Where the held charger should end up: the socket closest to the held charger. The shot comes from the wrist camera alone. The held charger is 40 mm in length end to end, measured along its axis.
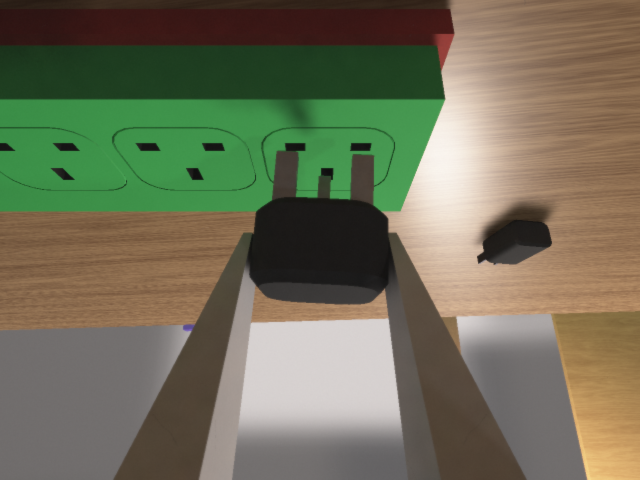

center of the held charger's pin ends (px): x=325, y=170
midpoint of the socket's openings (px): x=327, y=162
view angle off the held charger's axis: 63°
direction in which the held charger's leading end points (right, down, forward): [0.05, -0.95, 0.30]
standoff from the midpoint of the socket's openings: 12 mm
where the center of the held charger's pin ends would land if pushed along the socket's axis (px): x=324, y=139

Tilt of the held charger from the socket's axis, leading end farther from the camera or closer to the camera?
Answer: closer

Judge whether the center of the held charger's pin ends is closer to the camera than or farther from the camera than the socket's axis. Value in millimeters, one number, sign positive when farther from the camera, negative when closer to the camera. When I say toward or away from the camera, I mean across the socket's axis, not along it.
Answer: -14

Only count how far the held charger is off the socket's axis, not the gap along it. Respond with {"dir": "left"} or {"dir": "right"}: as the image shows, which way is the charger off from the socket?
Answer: {"dir": "left"}

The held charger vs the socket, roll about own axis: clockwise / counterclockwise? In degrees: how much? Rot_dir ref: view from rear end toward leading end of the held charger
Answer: 0°

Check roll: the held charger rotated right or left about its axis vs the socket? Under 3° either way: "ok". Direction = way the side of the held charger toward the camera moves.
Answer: ok
